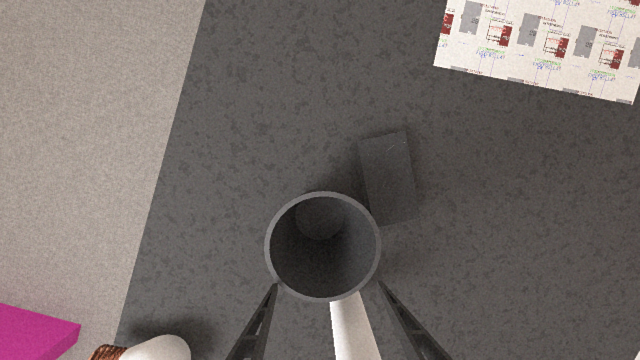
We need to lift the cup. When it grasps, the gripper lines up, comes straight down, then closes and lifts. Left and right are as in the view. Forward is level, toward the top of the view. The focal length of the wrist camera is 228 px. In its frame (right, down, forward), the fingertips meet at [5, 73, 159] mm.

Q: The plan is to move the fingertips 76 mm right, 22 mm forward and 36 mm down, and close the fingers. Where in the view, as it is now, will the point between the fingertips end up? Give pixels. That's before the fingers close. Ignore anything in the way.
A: [414, 234]

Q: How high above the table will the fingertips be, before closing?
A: 45 mm

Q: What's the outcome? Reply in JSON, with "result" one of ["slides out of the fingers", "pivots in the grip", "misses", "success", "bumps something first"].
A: {"result": "bumps something first"}

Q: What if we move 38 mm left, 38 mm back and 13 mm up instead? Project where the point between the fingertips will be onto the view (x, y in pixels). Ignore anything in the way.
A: [271, 351]

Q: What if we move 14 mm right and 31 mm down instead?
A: [341, 262]

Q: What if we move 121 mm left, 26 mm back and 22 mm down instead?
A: [173, 301]
